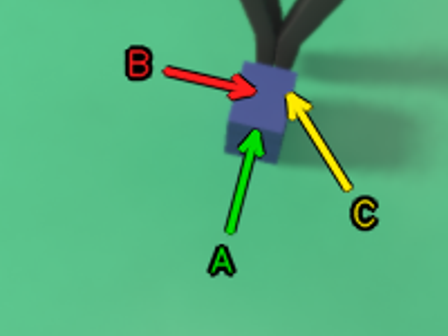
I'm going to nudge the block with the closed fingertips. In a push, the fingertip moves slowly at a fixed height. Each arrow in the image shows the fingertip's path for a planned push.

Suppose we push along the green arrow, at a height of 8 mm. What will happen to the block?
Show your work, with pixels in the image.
The push goes from (230, 230) to (255, 133).
In the image, it goes mostly up.
The center of mass is at (260, 113). Projected to the push's height, it's at (259, 119).
The push's line passes through the center of mass.
Pushing up, through the center of mass, slides it with almost no turn.
Answer: It slides along with almost no turn.
